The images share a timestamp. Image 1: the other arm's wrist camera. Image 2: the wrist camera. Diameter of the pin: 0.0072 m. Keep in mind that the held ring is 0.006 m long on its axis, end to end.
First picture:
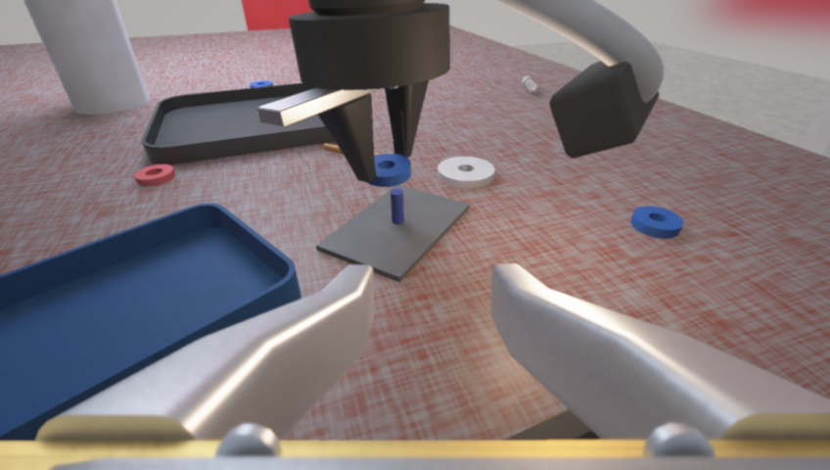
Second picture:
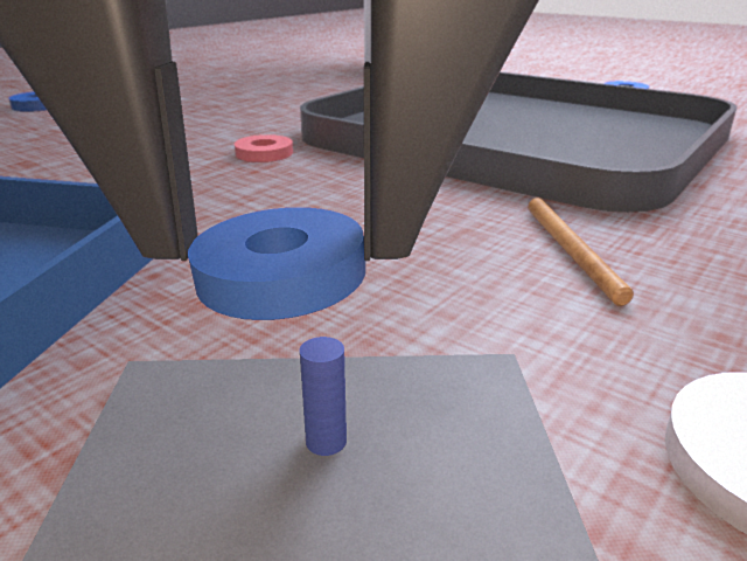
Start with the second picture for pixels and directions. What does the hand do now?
Tilt the held ring's back end 3.2 deg right, pivoting on its leading end. Shift the held ring 0.55 cm right and 0.25 cm towards the camera. Then guide it straight on.
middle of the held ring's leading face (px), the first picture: (387, 174)
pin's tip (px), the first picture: (396, 191)
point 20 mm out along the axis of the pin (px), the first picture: (395, 158)
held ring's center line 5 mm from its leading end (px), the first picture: (386, 166)
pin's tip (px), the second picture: (321, 349)
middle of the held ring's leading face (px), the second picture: (282, 276)
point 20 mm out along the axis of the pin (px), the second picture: (316, 234)
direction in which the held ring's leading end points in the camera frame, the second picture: [0.06, 0.87, 0.48]
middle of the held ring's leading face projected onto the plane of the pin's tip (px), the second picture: (287, 342)
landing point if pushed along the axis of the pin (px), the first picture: (388, 195)

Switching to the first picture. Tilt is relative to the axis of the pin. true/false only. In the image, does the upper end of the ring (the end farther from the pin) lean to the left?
true

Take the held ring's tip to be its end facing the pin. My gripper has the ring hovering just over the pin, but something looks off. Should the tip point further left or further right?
Further left.
